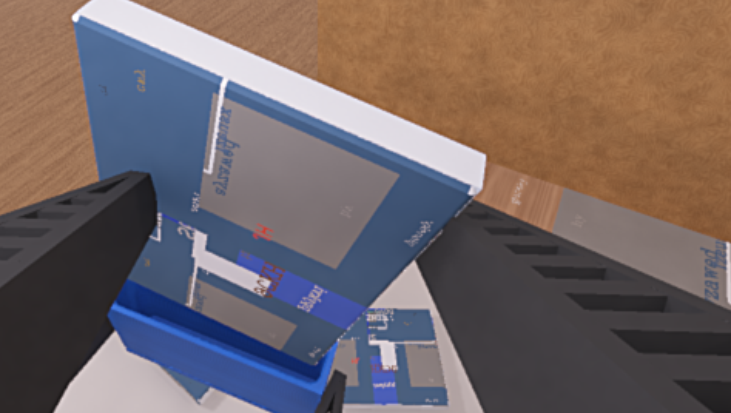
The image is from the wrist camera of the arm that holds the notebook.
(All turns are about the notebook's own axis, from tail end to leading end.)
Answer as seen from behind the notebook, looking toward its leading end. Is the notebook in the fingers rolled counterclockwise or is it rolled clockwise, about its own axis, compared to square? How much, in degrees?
19.8° clockwise

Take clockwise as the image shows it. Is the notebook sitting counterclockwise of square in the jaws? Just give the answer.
No

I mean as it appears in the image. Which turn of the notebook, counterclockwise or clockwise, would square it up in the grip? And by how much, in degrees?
19.8° counterclockwise
